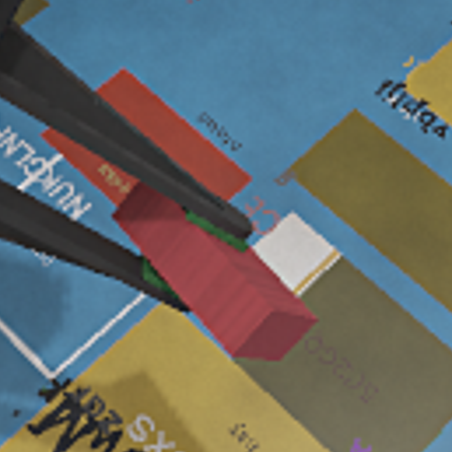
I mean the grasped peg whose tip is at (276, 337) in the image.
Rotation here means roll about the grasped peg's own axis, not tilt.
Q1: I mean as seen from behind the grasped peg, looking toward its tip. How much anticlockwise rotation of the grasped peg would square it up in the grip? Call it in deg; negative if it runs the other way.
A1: -6
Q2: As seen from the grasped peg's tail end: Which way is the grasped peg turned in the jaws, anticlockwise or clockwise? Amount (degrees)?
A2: Anticlockwise, 6°
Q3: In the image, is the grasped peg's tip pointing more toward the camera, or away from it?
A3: Toward
